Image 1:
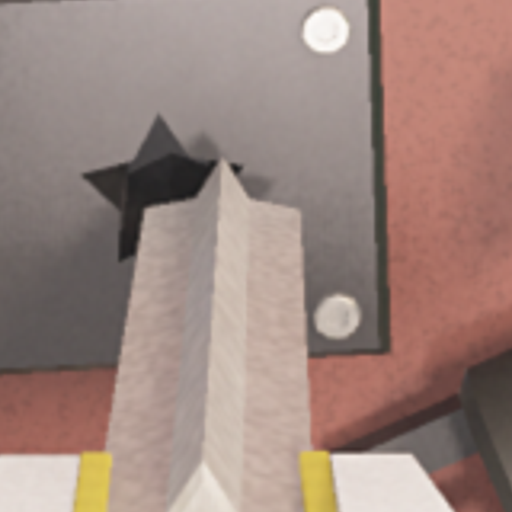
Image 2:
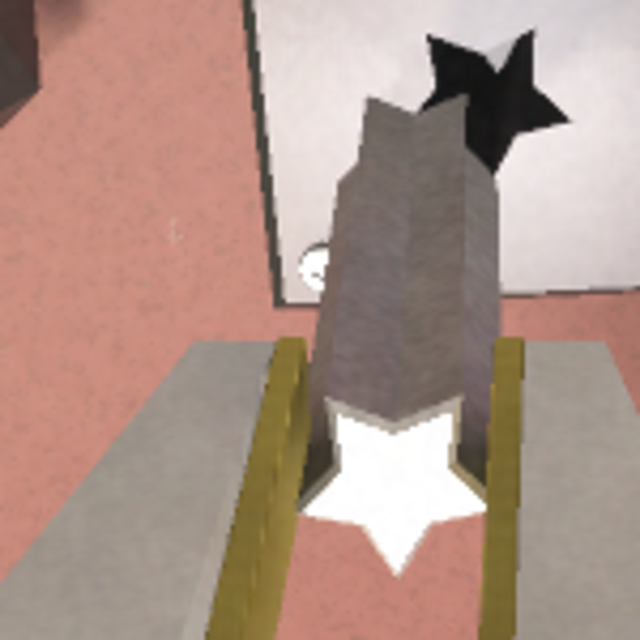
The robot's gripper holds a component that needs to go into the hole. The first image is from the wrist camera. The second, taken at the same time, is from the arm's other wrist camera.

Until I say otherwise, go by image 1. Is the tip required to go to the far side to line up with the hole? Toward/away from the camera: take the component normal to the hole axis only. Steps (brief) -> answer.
Image 1: tip at (222, 229), hole at (164, 195)
Image 2: tip at (417, 154), hole at (485, 99)
Let g be the gap along the axis, d the offset away from image 1's camera, and s the offset to the right in image 1
s ≈ 5.6 mm
In image 1 it looks 2.9 mm out along the axis: 0.35 g + 0.94 d - 0.04 s = 2.9
In image 2 it looks 5.2 mm out along the axis: 0.4 g - 0.91 d + 0.06 s = 5.2
Solving: g = 10.7 mm, d = -0.7 mm
So: yes
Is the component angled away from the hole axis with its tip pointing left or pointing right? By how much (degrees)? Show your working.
Tip at (222, 229)
30 mm back along its center line: (213, 389)
If it were straight, that would be at (227, 376)
The difference has a component of 13.7 px left
At about 13.25 px/mm, that's 13.7 / 13.25 = 1.0 mm
Its back end leans asin(1.0 / 30) = 2° that way, so its tip points right
So: 2° right
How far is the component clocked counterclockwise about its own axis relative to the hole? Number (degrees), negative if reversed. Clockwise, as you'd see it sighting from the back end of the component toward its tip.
-3
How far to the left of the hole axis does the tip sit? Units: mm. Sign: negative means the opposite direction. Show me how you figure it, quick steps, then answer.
Tip at (222, 229), hole at (164, 195)
Gap along the axis ≈ 10.7 mm
Pushed straight in, it lands at (221, 189)
Its miss has a component of 57.2 px right
Scale that way ≈ 10.2 px/mm
Offset = 57.2 / 10.2 = 5.6 mm
So: -5.6
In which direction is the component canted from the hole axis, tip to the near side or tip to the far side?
near side
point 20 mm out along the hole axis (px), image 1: (159, 275)
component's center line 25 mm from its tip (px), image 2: (409, 283)
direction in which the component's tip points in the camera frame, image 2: [-0.04, -0.27, 0.96]
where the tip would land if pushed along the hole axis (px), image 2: (424, 105)
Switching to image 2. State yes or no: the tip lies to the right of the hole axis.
no
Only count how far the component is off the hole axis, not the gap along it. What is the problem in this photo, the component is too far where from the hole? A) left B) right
A
